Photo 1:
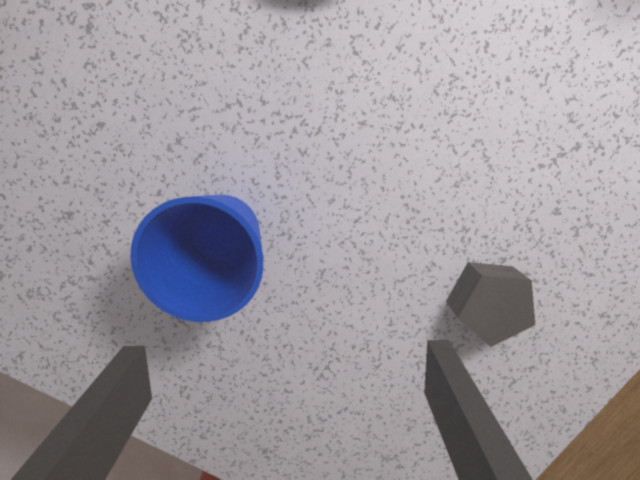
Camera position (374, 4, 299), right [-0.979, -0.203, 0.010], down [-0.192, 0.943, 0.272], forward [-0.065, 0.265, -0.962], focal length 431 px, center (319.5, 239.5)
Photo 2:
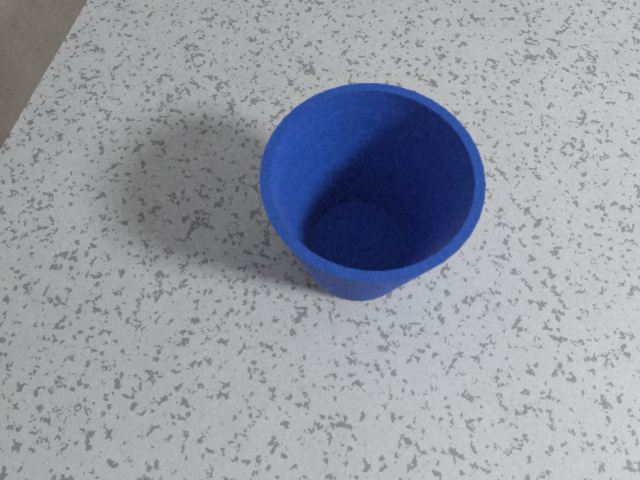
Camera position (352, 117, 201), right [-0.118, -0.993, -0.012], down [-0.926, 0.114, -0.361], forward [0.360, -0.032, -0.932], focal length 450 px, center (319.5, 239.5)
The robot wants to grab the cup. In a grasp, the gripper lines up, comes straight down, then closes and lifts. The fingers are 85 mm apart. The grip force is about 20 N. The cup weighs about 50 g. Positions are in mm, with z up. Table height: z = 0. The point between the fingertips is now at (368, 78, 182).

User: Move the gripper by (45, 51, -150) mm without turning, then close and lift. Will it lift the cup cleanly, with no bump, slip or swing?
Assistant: No

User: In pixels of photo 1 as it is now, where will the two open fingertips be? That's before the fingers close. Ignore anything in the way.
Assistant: (157, 298) and (284, 296)

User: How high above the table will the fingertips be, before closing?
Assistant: 32 mm
